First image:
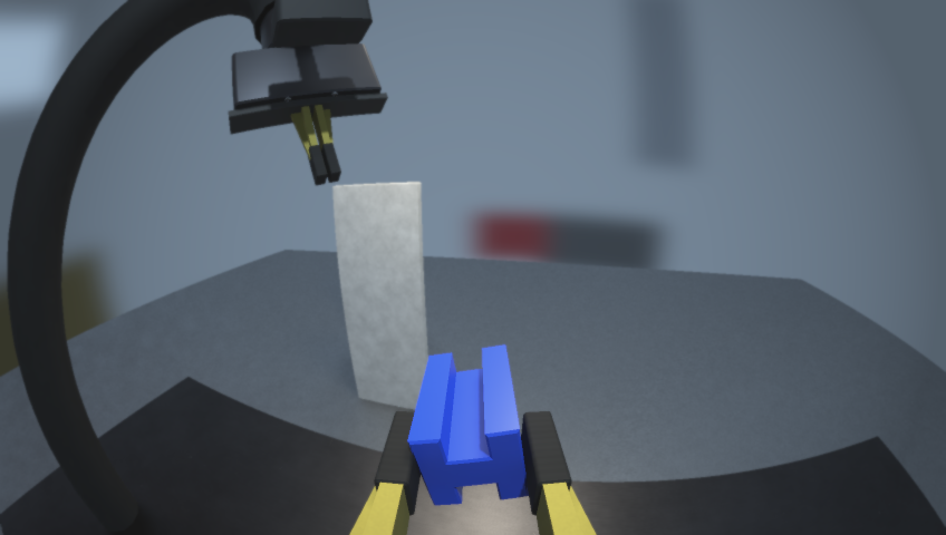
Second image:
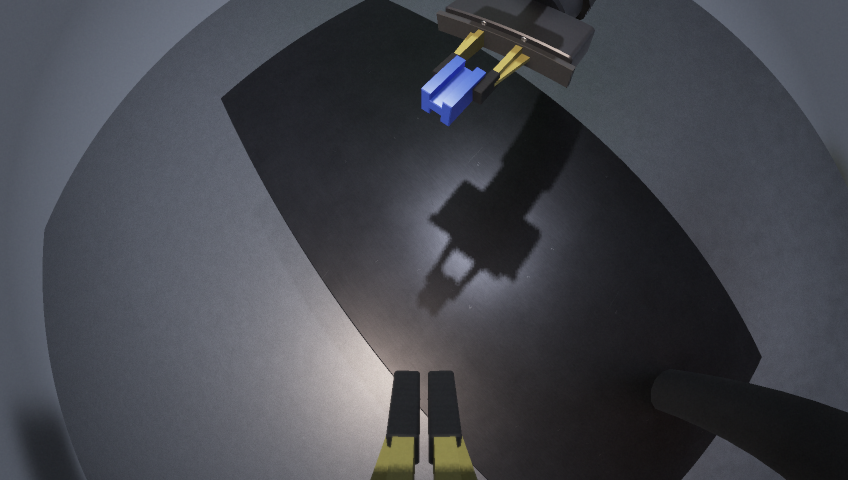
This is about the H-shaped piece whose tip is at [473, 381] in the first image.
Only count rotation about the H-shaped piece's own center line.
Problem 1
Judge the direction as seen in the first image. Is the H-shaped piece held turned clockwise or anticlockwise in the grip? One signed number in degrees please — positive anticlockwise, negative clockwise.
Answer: +10

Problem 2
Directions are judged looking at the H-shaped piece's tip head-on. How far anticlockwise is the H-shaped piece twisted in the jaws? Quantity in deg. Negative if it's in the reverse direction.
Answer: -10

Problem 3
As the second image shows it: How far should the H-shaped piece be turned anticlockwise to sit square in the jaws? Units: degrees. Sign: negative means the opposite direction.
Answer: +10

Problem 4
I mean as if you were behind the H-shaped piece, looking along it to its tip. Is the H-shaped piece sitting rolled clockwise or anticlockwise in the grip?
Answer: anticlockwise
